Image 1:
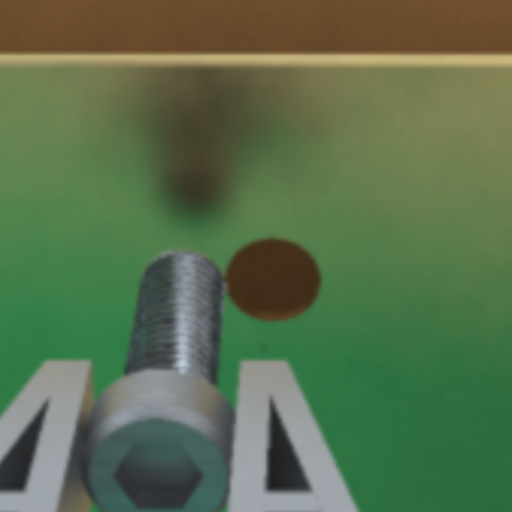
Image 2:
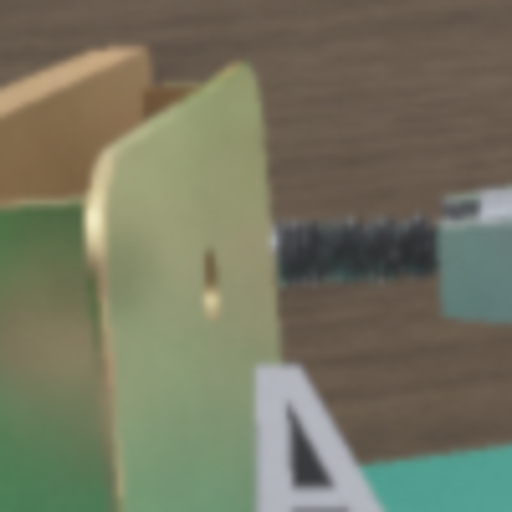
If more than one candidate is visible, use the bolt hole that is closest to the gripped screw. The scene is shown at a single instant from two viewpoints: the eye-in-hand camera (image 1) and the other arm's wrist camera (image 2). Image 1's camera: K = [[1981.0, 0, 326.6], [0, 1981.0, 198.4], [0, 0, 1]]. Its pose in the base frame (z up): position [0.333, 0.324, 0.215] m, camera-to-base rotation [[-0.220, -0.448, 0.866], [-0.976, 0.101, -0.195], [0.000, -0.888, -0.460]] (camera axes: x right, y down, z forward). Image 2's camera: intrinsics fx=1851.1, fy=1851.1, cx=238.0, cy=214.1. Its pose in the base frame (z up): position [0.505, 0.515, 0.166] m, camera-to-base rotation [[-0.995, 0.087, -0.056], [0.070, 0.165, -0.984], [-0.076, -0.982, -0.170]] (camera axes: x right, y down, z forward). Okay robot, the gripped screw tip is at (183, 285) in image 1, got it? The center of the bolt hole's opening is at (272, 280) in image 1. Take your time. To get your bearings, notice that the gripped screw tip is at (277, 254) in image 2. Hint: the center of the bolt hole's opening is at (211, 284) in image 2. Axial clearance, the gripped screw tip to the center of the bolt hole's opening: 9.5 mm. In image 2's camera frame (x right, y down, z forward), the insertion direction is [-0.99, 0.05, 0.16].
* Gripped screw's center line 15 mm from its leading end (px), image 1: (171, 373)
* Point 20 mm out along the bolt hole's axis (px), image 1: (267, 393)
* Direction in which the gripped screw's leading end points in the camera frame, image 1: [0.00, -0.46, 0.89]
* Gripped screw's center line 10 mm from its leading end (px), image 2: (362, 250)
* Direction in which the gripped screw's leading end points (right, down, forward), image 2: [-0.99, 0.05, 0.16]
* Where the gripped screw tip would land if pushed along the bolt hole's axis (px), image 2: (196, 258)
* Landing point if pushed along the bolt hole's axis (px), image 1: (189, 235)
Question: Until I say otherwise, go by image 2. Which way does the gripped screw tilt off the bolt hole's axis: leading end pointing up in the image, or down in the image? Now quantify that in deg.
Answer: 0°
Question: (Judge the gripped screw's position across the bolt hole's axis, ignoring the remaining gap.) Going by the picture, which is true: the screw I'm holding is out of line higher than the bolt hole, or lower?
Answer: higher
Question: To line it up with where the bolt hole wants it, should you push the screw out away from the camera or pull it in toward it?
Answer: Push out
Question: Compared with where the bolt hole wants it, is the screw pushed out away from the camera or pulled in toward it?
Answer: Pulled in
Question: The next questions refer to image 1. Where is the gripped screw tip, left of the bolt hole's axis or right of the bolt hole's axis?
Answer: Left
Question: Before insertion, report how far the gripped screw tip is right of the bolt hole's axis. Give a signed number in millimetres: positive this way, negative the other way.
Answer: -8
